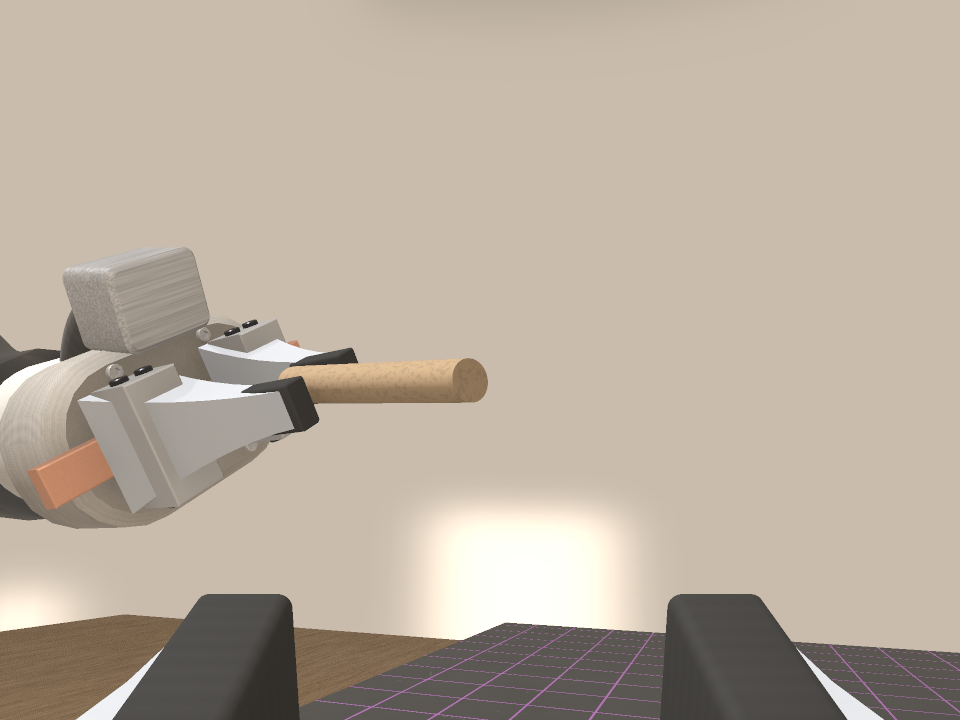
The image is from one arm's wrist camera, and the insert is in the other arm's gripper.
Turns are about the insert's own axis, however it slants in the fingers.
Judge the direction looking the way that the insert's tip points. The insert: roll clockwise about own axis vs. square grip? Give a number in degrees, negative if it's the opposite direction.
-28
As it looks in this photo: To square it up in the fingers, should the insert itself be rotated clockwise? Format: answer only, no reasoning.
no
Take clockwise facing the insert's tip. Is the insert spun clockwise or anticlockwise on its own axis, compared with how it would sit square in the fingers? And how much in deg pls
28° clockwise
